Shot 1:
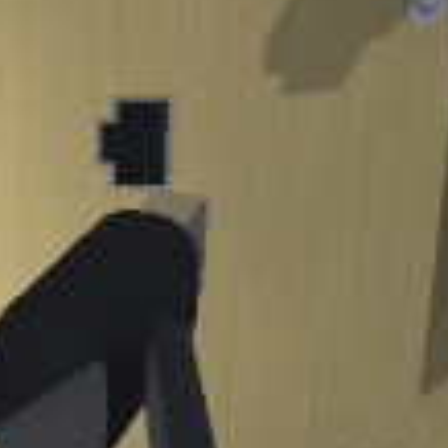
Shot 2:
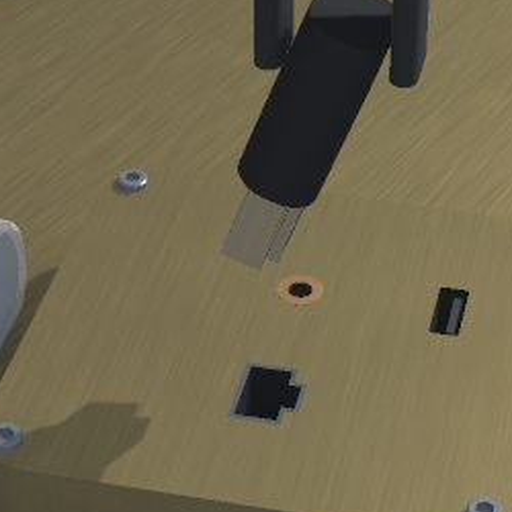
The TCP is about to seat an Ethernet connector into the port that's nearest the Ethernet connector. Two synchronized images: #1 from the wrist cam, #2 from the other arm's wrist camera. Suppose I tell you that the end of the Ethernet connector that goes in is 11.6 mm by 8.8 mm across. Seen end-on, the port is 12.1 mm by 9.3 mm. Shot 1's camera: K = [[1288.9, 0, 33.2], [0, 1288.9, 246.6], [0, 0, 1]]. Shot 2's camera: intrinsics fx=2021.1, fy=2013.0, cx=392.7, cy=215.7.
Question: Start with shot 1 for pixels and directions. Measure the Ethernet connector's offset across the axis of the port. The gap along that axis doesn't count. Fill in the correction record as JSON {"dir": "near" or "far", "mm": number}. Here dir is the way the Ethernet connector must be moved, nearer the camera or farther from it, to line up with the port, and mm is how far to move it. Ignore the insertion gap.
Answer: {"dir": "near", "mm": 5.1}
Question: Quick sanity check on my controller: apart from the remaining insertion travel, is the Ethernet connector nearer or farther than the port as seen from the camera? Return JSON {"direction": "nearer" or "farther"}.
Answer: {"direction": "farther"}
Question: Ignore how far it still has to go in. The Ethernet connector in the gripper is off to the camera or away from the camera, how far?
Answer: Away from the camera, 5.1 mm.
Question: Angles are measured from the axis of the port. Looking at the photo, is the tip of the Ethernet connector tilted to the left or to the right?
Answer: To the right.
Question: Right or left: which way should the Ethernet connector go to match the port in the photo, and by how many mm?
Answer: Left, 2.2 mm
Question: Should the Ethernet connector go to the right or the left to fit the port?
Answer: It should go to the left.
